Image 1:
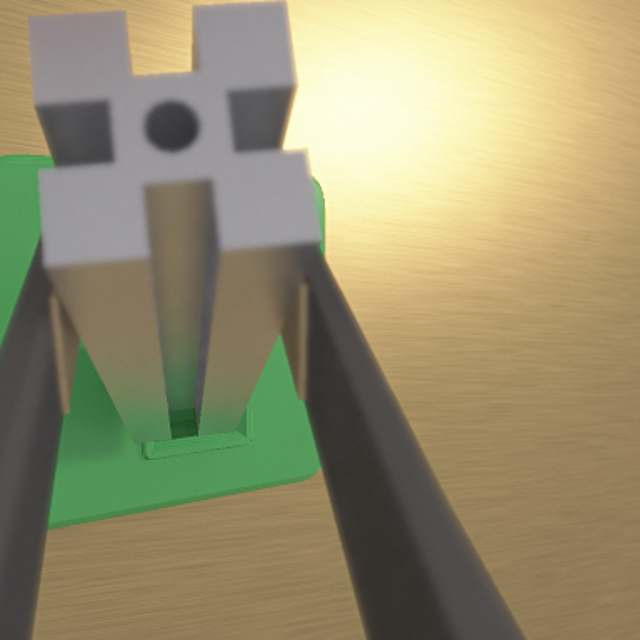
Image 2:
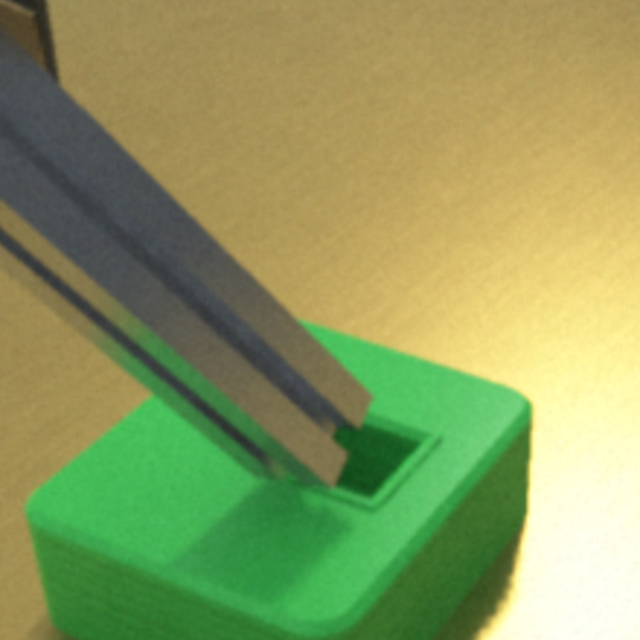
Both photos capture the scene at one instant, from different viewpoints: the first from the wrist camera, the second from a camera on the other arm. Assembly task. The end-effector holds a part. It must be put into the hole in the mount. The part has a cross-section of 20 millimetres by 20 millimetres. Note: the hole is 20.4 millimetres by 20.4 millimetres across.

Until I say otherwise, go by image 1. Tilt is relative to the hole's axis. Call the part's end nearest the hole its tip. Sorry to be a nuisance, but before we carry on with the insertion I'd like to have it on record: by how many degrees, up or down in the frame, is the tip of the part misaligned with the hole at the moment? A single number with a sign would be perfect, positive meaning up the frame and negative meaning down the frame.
-9°

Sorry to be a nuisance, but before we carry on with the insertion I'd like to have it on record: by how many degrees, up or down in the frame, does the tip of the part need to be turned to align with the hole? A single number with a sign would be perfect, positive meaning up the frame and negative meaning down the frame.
+9°

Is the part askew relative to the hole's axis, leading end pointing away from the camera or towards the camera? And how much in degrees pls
away, 33°

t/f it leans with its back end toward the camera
true

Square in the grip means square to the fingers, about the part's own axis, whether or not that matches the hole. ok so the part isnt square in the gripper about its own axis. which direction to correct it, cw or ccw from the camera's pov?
cw

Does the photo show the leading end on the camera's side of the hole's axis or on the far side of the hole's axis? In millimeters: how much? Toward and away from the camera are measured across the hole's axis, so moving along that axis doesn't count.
camera's side, 9.9 mm

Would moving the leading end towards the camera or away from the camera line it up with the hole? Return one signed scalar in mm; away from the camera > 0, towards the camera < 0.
9.9

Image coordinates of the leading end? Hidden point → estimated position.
(179, 387)

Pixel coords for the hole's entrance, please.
(199, 389)

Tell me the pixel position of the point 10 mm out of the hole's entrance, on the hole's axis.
(225, 394)

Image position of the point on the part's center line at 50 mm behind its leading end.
(178, 333)

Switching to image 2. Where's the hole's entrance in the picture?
(352, 448)

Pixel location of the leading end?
(313, 437)

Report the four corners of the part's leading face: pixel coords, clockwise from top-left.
(295, 388), (373, 396), (332, 488), (254, 477)

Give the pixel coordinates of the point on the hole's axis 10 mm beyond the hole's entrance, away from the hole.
(350, 407)

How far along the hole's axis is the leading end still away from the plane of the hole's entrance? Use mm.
8.4 mm

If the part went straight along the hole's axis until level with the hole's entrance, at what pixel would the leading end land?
(316, 471)

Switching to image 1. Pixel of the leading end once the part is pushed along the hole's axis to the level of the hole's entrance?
(159, 383)

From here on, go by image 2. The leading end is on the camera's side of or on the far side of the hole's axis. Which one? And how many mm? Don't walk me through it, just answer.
camera's side, 6.8 mm
